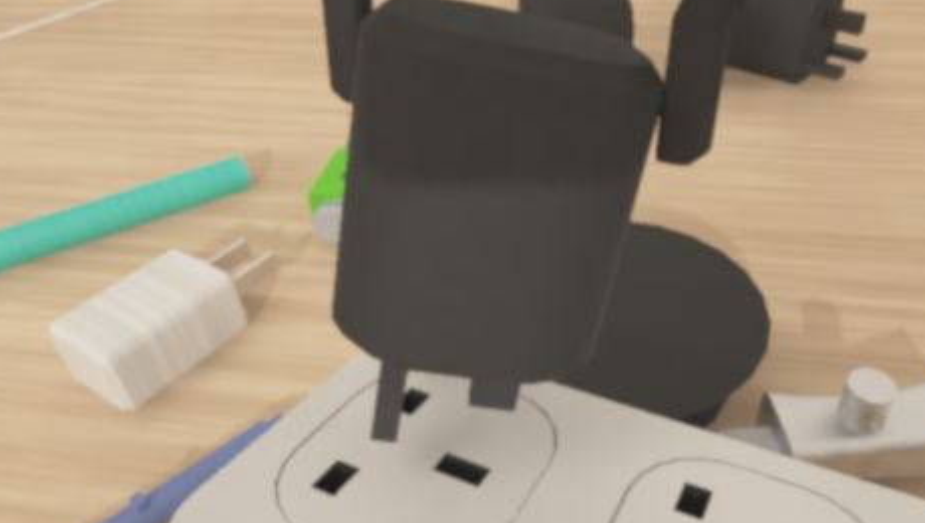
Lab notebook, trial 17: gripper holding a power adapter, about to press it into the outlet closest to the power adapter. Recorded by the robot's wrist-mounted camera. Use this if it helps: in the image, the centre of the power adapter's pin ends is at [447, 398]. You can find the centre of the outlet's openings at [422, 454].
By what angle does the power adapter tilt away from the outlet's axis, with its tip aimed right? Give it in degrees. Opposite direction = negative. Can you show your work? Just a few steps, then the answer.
Tip at [447, 398]
50 mm back along its center line: [501, 109]
If it were straight, that would be at [440, 109]
The difference has a component of 62.3 px right
At about 7.17 px/mm, that's 62.3 / 7.17 = 8.7 mm
Its back end leans asin(8.7 / 50) = 10° that way, so its tip points left
Final answer: -10
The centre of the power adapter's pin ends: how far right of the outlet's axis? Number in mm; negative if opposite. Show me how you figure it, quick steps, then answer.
Tip at [447, 398], outlet at [422, 454]
Gap along the axis ≈ 7.0 mm
Pushed straight in, it lands at [448, 429]
Its miss has a component of 26.2 px right
Scale that way ≈ 5.87 px/mm
Offset = 26.2 / 5.87 = 4.5 mm
Final answer: +4.5
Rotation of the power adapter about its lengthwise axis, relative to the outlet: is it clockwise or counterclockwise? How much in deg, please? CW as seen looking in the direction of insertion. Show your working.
Across its tip, its midline runs from [379, 389] to [513, 406]
Matched to the outlet, that would run from [391, 372] to [506, 425]
So it's rolled about 29° counterclockwise
Final answer: Counterclockwise, 29°
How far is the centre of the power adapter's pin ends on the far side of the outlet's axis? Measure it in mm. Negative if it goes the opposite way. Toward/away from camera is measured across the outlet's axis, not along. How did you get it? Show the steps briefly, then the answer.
Tip at [447, 398], outlet at [422, 454]
Gap along the axis ≈ 7.0 mm
Pushed straight in, it lands at [448, 429]
Its miss has a component of 23.4 px farther from the camera
Scale that way ≈ 3.95 px/mm
Offset = 23.4 / 3.95 = 5.9 mm
Final answer: +5.9
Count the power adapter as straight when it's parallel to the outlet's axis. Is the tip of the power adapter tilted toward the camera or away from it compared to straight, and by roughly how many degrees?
Toward the camera, 3°
